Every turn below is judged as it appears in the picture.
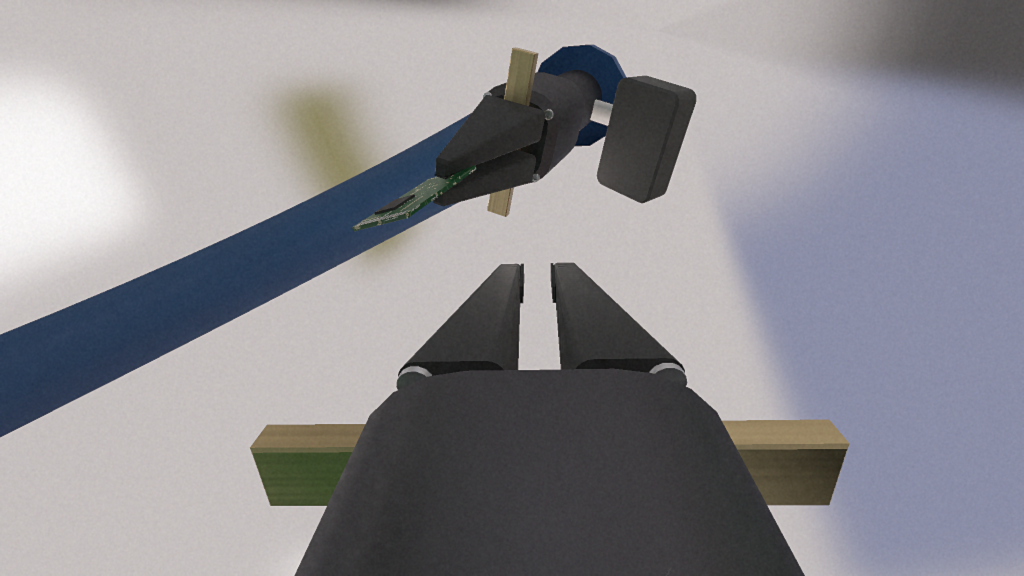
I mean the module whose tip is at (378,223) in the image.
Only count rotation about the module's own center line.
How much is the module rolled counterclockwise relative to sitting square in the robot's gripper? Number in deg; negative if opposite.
31
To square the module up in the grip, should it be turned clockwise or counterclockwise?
Clockwise
